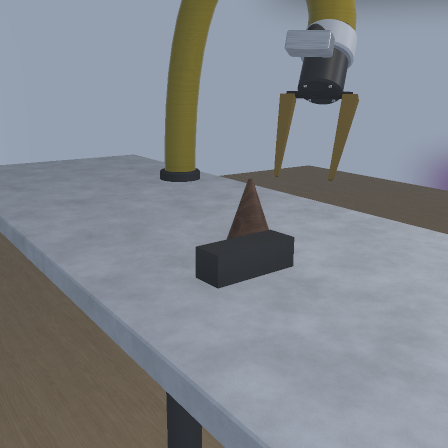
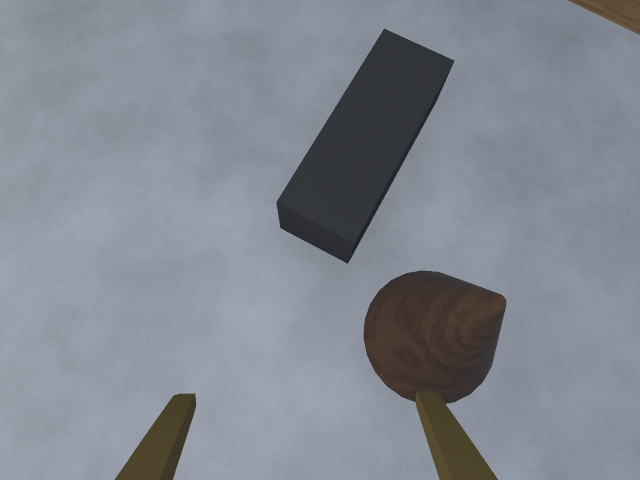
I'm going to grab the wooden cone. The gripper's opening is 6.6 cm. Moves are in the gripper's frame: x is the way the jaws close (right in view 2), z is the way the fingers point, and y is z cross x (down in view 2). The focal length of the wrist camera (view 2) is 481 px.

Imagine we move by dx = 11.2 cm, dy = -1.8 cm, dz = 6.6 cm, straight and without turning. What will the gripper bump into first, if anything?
The wooden cone

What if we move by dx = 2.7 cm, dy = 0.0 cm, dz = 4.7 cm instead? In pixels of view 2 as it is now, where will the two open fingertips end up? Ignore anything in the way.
(291, 325) and (457, 324)

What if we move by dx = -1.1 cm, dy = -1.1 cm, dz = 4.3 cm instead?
(189, 305) and (364, 304)

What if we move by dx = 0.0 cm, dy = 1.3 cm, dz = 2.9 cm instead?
(215, 379) and (396, 378)
